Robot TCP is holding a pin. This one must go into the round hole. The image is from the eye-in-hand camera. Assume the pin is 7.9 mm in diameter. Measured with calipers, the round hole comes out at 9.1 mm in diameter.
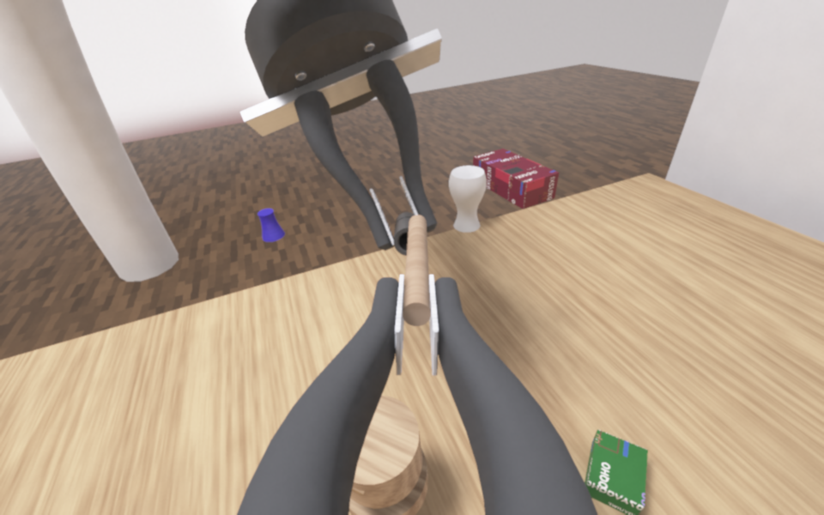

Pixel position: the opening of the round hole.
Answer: (408, 242)

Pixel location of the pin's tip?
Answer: (417, 223)

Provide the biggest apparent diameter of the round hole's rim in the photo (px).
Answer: 19 px

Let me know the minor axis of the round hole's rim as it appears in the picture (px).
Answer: 18 px

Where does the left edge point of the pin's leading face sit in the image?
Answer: (409, 223)

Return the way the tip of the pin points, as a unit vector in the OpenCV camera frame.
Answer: [0.02, -0.43, 0.90]

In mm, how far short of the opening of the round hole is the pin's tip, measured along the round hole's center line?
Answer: 3.0 mm

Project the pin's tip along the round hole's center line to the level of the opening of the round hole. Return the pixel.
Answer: (417, 221)

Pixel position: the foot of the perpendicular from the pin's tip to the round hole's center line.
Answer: (408, 243)

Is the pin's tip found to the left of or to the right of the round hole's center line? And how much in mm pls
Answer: right, 4.3 mm

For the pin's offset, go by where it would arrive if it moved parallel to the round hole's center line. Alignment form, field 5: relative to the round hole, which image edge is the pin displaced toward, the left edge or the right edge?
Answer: Right edge

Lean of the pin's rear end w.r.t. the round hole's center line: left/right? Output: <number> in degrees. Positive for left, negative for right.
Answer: 2

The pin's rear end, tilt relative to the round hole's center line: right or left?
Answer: left

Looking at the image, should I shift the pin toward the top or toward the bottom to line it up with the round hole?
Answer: Shift it toward the bottom of the image.

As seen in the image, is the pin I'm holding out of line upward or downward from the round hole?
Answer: upward

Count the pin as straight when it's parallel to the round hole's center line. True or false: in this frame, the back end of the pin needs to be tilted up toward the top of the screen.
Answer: True
